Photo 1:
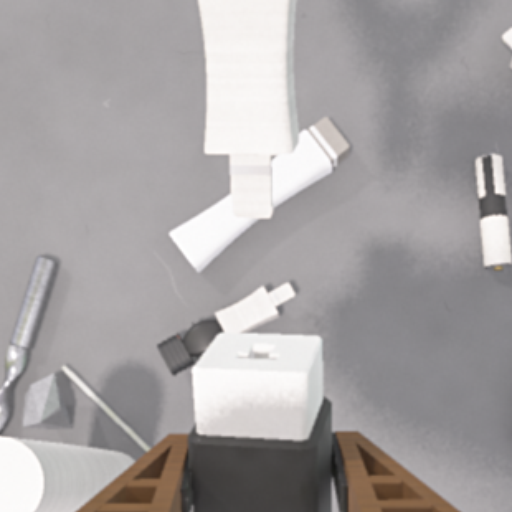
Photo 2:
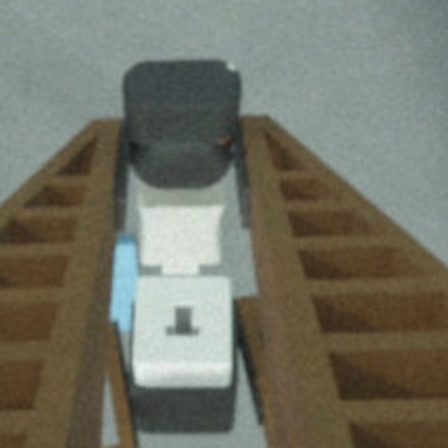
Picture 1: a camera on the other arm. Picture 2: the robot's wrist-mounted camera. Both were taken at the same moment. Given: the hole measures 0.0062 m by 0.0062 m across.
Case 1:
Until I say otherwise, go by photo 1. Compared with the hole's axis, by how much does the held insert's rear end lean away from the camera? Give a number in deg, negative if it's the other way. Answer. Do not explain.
-4

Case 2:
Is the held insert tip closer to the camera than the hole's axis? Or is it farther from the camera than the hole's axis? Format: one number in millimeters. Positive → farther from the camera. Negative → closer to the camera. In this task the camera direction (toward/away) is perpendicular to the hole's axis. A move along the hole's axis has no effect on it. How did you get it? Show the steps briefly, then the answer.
Photo 1: tip at [255, 213], hole at [259, 351]
Photo 2: tip at [179, 259], hole at [183, 319]
Let g be the gap along the axis, d the offset away from photo 1's camera, and s the offset to the right in photo 1
s ≈ 0.1 mm
In photo 1 it looks 20.2 mm out along the axis: 0.94 g + 0.34 d = 20.2
In photo 2 it looks 9.7 mm out along the axis: 0.39 g + 0.91 d + 0.16 s = 9.7
Solving: g = 20.9 mm, d = 1.7 mm
Final answer: 1.7

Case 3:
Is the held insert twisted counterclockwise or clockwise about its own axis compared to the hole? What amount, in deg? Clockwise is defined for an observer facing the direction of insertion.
counterclockwise, 2°
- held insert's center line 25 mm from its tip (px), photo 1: [249, 27]
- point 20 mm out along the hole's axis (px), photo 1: [255, 221]
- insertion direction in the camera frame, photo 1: [0.03, 0.91, 0.41]
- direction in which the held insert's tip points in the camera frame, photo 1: [0.02, 0.88, 0.48]
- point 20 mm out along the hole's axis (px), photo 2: [181, 270]
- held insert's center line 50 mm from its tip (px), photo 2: [181, 113]
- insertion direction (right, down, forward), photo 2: [0.00, 0.55, 0.84]
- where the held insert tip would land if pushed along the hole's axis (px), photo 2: [181, 310]
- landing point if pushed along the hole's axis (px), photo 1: [260, 347]

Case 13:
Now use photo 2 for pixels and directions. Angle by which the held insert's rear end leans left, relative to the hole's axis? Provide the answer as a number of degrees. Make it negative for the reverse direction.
-1
